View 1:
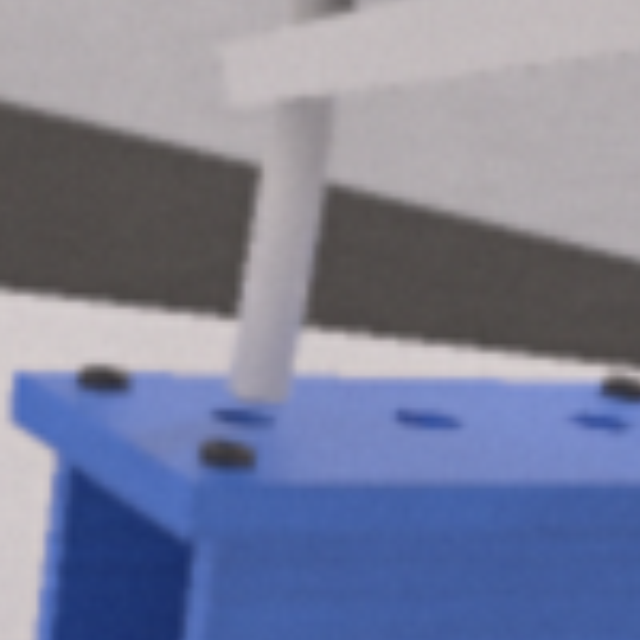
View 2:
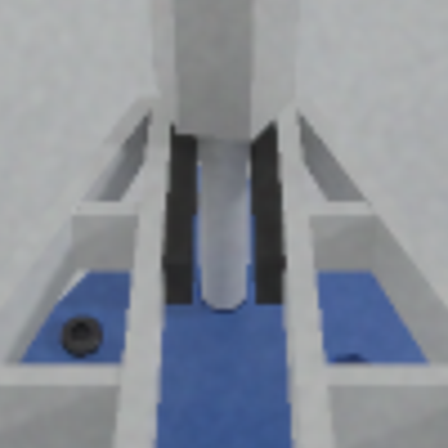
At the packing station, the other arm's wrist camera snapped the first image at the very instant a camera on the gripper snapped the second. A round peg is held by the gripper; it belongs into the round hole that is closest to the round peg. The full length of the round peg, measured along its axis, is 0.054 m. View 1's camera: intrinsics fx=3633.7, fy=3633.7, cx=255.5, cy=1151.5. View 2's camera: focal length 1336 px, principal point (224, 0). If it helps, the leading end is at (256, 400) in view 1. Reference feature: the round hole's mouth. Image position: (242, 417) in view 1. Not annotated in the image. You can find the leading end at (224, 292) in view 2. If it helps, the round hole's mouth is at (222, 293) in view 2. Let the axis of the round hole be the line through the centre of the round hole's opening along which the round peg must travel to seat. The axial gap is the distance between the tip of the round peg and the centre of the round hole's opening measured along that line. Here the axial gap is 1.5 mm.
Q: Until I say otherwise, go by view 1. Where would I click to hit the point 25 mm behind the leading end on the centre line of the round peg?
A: (310, 75)
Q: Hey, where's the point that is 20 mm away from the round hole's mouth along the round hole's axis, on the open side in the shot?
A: (276, 159)
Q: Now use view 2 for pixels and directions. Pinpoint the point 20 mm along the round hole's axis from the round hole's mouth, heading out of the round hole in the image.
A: (217, 174)
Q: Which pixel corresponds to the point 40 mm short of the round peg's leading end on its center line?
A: (224, 31)
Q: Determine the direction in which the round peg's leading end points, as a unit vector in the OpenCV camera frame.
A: [0.00, 0.71, 0.71]
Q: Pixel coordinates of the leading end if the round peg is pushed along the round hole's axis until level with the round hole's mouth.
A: (224, 300)
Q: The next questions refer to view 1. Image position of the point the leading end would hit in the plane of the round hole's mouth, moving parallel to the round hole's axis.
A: (254, 419)
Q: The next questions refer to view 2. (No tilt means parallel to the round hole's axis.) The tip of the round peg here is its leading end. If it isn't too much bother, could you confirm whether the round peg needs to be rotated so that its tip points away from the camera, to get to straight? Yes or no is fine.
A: No
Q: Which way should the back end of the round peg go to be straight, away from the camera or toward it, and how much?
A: Away from the camera, 2 degrees.
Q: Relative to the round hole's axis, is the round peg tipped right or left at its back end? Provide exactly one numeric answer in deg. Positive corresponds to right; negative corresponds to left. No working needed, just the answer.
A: 1
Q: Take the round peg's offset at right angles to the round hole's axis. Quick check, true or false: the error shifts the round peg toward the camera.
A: True
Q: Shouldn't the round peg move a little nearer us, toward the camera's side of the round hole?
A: No
